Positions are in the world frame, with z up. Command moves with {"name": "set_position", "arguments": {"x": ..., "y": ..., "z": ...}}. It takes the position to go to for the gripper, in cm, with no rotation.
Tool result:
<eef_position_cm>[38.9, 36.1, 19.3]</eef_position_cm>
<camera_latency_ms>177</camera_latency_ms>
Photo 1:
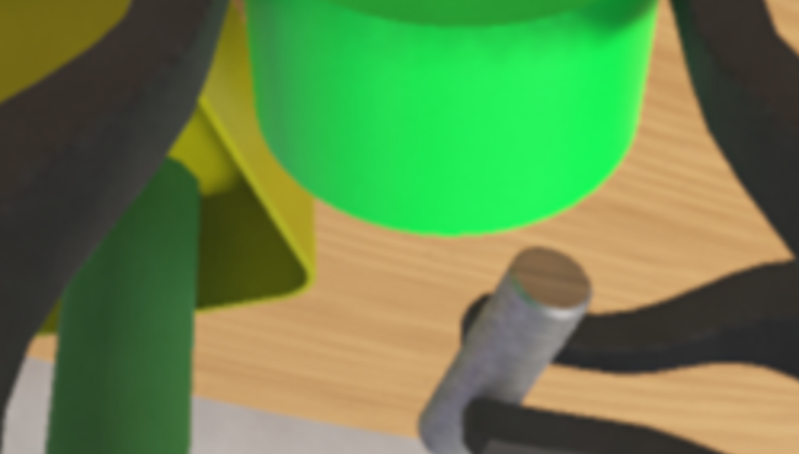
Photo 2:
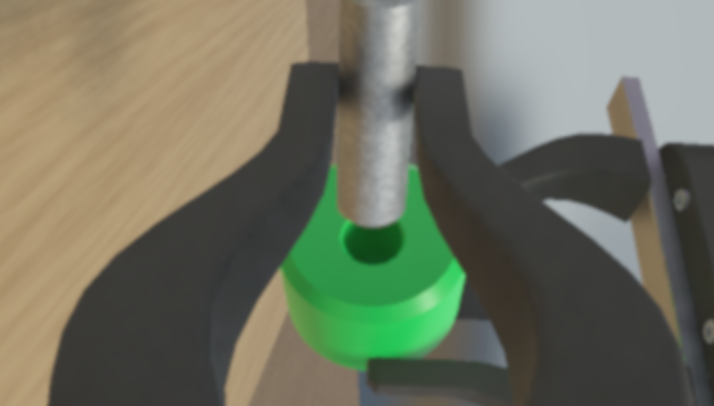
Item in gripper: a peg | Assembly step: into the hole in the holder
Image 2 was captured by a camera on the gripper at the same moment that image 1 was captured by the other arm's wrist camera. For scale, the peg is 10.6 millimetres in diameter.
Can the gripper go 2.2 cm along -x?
{"name": "set_position", "arguments": {"x": 36.7, "y": 36.1, "z": 19.3}}
